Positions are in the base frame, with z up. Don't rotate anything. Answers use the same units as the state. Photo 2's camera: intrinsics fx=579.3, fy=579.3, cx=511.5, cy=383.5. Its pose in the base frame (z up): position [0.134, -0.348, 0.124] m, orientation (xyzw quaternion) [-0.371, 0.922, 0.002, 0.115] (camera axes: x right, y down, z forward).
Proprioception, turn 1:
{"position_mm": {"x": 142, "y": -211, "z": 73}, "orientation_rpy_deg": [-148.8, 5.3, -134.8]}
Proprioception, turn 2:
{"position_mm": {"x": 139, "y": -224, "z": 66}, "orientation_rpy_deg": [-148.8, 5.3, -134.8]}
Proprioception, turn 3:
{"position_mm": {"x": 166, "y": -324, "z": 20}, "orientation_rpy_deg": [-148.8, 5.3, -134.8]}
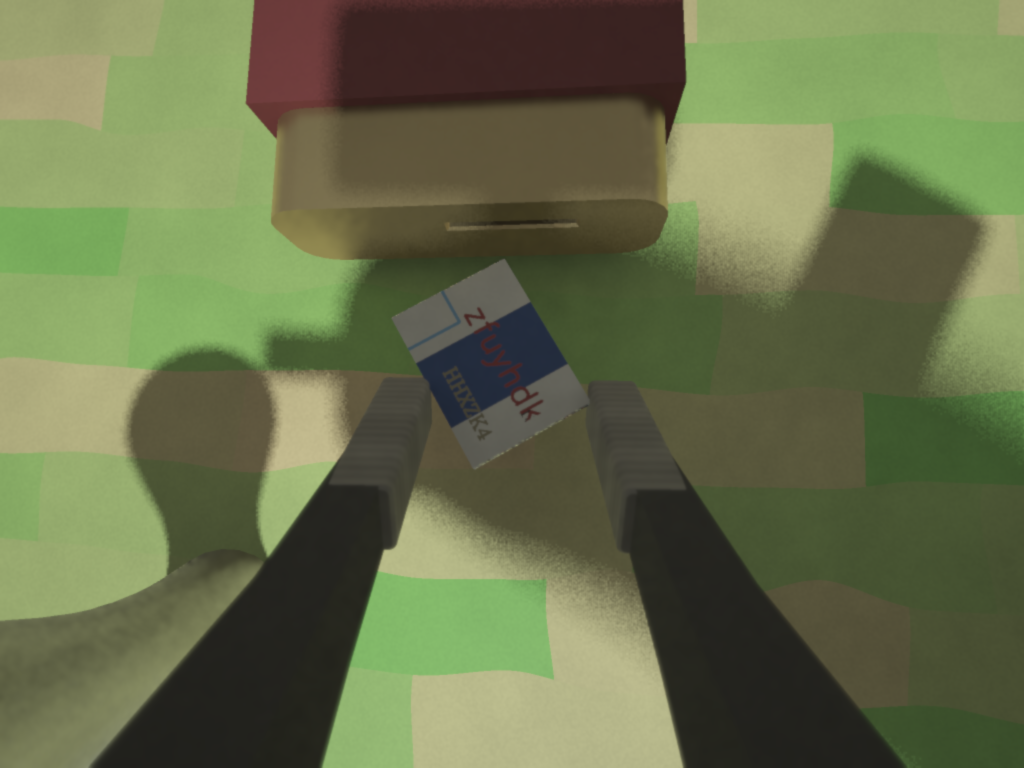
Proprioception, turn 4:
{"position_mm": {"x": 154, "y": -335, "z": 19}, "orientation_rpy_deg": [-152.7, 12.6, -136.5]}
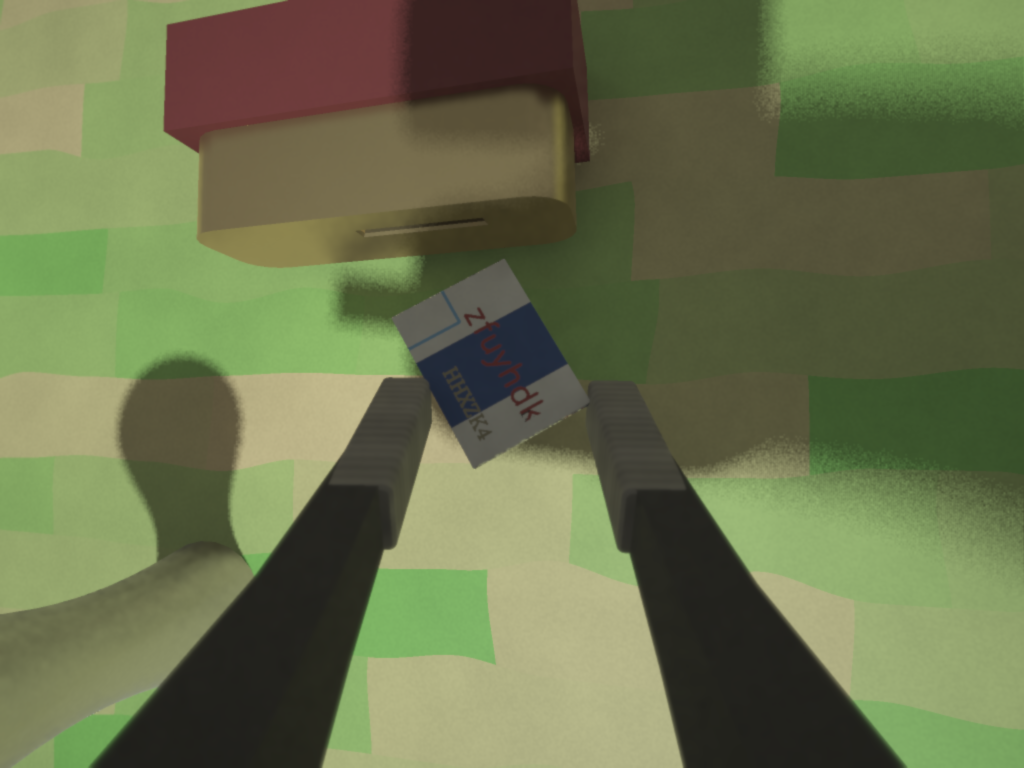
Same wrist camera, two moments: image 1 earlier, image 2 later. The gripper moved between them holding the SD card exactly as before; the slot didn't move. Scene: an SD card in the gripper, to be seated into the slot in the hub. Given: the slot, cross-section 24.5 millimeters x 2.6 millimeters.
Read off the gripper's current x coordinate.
154
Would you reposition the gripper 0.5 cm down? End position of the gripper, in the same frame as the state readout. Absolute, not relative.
{"x": 154, "y": -335, "z": 14}
